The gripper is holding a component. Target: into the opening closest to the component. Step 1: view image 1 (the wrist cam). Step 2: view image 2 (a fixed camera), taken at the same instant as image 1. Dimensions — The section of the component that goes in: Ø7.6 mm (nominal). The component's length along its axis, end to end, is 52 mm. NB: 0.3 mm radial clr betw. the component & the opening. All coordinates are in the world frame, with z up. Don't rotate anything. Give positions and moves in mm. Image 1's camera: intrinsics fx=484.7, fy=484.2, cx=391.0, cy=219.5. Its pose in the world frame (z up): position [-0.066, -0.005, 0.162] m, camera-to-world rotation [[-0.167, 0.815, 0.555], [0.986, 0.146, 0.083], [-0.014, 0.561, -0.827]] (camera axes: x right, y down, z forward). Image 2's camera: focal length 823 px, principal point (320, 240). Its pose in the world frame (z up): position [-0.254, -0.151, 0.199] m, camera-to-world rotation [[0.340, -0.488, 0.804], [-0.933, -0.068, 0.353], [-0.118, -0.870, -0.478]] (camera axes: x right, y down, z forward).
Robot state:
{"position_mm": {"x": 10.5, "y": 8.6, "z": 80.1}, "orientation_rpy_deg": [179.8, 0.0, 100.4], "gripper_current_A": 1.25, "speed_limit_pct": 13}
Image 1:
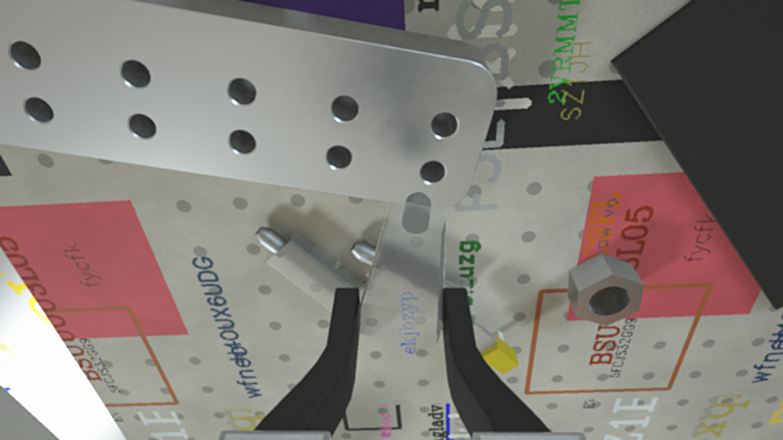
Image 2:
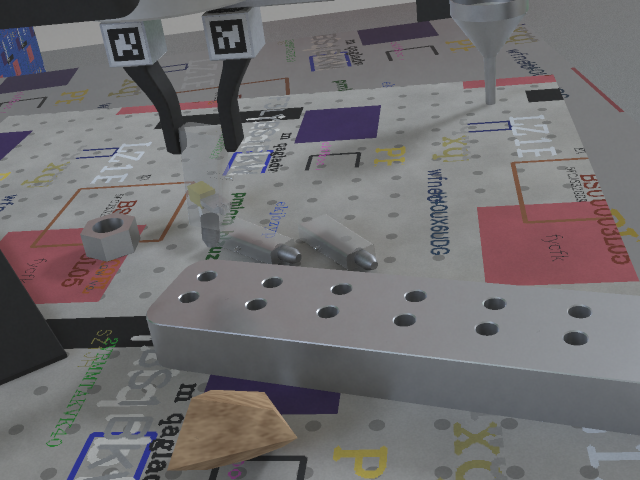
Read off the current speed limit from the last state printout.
13%
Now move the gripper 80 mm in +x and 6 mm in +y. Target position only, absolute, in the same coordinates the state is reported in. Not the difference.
{"x": 90.5, "y": 14.6, "z": 80.1}
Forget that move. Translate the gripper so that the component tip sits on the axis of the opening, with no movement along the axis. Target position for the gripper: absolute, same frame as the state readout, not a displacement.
{"x": 9.3, "y": 13.4, "z": 80.1}
